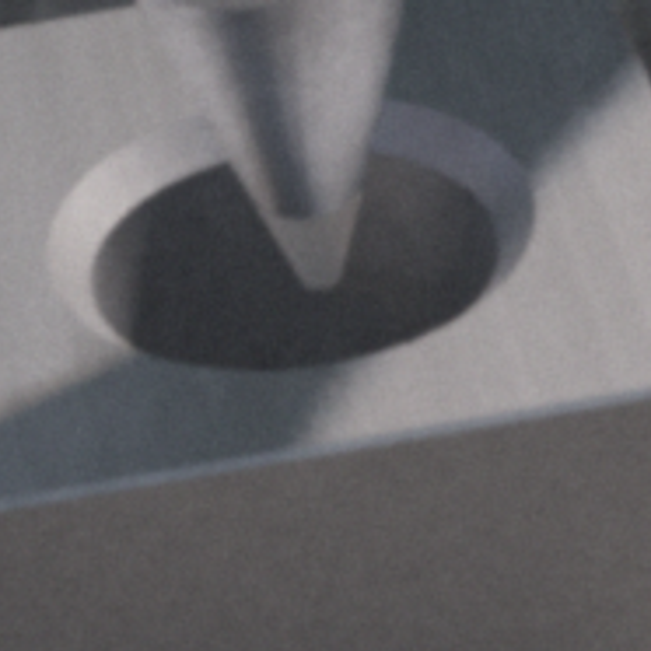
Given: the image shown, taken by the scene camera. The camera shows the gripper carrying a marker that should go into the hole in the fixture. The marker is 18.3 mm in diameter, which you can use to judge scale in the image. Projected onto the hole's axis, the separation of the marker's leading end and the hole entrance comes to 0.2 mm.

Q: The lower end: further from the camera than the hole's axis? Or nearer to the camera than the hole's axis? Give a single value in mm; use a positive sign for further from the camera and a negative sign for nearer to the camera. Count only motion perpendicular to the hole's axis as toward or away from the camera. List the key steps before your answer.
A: Lower end at (321, 276), hole at (290, 228)
Gap along the axis ≈ 0.2 mm
Pushed straight in, it lands at (321, 281)
Its miss has a component of 55.4 px nearer to the camera
Scale that way ≈ 11.52 px/mm
Offset = 55.4 / 11.52 = 4.8 mm
Answer: -4.8
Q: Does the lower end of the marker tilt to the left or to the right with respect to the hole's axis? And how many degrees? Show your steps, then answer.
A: Lower end at (321, 276)
10 mm back along its center line: (296, 113)
If it were straight, that would be at (302, 100)
The difference has a component of 7.9 px to the left
At about 21.3 px/mm, that's 7.9 / 21.3 = 0.4 mm
Its tail end leans asin(0.4 / 10) = 2° that way, so its lower end points to the right
Answer: Right, 2°
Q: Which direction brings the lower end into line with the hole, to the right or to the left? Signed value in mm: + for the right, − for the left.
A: -1.2
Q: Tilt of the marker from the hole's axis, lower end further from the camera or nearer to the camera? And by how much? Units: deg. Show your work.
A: If it were straight, the marker would be seen about 56° from end-on
It's seen about 51° from end-on
Its tail end leans 56 - 51 = 5° nearer to the camera, so its lower end points further from the camera
Answer: Further, 5°
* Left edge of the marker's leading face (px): (302, 279)
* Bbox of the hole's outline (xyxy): [85, 116, 496, 347]
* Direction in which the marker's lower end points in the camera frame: [0.16, 0.69, 0.70]
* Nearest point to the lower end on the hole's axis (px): (290, 224)
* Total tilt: 6°
